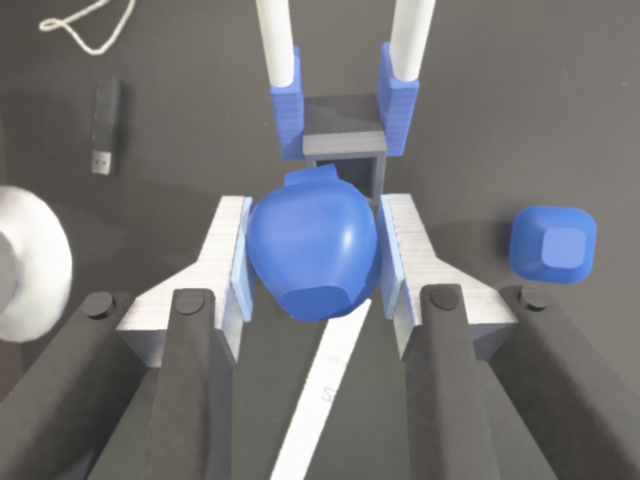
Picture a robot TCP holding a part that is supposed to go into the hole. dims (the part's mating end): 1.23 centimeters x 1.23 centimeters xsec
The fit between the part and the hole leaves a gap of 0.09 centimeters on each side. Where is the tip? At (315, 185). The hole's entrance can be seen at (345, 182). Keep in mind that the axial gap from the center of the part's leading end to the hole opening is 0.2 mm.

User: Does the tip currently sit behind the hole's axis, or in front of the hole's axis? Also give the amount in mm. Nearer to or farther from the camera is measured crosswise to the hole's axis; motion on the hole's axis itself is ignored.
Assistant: Behind, 0.3 mm
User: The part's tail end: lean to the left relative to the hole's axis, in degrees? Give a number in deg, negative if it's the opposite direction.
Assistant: 0
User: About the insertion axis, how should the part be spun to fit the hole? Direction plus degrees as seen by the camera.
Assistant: CW 12°
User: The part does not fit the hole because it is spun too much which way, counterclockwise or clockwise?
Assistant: counterclockwise
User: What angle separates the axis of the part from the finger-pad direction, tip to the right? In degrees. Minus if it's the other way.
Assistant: 0
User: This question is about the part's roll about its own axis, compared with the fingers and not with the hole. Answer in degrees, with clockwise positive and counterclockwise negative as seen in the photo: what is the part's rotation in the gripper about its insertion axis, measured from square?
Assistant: -15°
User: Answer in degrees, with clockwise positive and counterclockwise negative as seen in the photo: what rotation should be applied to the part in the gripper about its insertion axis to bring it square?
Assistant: +15°
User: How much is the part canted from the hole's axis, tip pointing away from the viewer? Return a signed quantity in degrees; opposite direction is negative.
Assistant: 0
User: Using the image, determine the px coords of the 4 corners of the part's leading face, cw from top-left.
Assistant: (286, 173), (332, 163), (342, 196), (300, 204)
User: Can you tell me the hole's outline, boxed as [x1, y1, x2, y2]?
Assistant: [315, 159, 374, 202]
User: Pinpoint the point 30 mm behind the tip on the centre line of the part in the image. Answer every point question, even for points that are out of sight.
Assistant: (317, 287)
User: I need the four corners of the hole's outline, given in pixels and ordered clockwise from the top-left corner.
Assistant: (315, 162), (374, 159), (371, 199), (319, 202)
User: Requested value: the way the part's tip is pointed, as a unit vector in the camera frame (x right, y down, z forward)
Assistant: [-0.02, -0.79, 0.61]
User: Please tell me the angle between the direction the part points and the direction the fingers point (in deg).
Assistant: 4 deg
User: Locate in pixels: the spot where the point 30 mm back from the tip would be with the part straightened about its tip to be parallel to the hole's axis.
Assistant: (317, 288)
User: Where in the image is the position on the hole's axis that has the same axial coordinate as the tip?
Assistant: (345, 182)
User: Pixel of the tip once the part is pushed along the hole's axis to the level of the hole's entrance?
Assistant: (315, 184)
